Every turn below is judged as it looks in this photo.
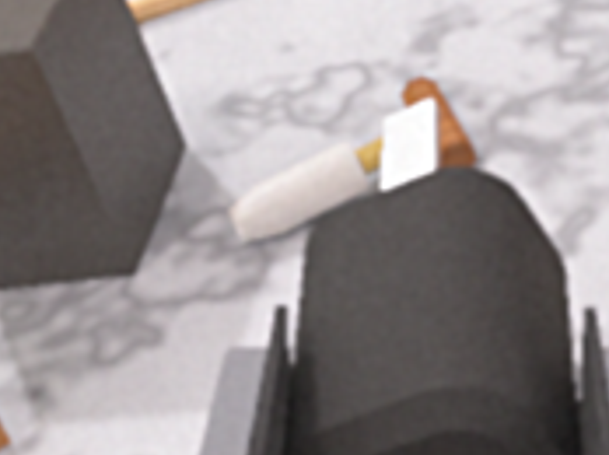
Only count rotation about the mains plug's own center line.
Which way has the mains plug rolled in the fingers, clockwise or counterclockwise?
counterclockwise
